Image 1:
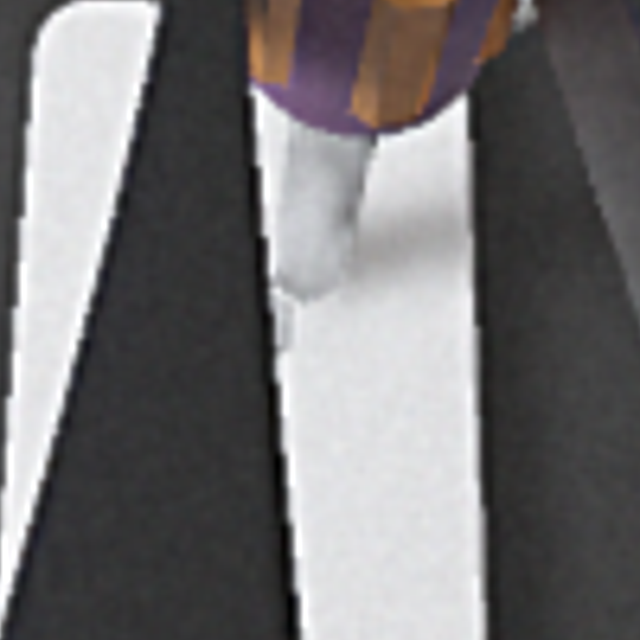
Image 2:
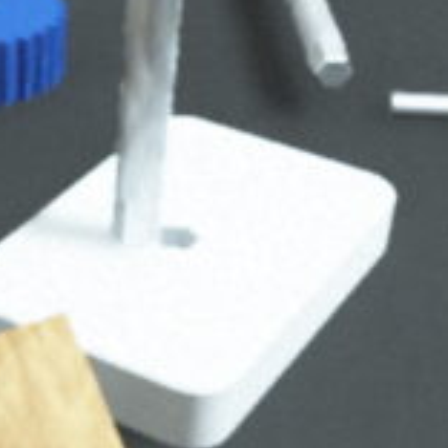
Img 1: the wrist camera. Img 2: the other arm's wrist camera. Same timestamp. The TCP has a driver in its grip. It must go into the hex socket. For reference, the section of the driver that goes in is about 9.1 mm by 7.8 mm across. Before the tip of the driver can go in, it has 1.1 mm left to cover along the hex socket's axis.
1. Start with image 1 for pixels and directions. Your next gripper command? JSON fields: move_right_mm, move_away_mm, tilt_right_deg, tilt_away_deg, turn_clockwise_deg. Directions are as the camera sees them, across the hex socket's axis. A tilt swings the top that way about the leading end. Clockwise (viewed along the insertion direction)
{"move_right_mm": -4.0, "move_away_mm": -7.1, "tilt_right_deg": 0, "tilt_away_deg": 0, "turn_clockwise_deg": 2}
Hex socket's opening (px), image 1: (260, 323)
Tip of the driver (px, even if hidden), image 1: (305, 269)
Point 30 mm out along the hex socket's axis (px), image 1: (272, 251)
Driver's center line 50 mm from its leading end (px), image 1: (332, 134)
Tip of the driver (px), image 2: (134, 236)
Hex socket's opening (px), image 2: (174, 235)
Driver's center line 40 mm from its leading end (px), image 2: (150, 40)
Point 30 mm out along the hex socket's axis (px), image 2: (188, 93)
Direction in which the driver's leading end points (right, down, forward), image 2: [-0.03, 0.83, 0.55]
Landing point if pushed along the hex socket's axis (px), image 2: (133, 241)
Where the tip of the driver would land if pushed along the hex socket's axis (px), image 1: (304, 271)
